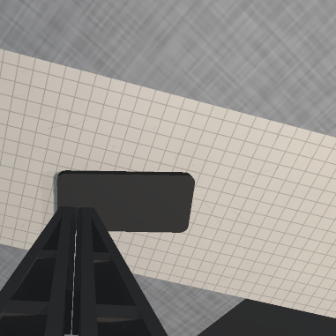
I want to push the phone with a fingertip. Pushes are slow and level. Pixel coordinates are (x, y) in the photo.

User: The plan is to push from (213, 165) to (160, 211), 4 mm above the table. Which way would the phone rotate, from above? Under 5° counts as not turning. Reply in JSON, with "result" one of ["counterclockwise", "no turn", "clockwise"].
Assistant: {"result": "clockwise"}
